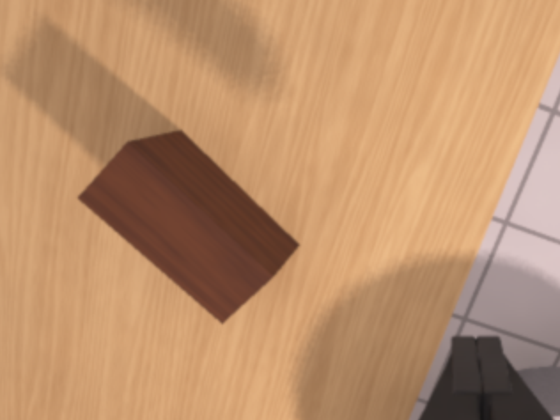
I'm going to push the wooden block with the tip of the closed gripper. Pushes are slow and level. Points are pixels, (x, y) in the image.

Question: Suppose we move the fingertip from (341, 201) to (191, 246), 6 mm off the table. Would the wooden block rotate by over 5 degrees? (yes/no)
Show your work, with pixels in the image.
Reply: In the image, it goes mostly left.
The center of mass is at (201, 224). Projected to the push's height, it's at (214, 215).
The push's line passes below the center of mass.
Pushing left, below the center of mass, turns it clockwise.
Answer: yes
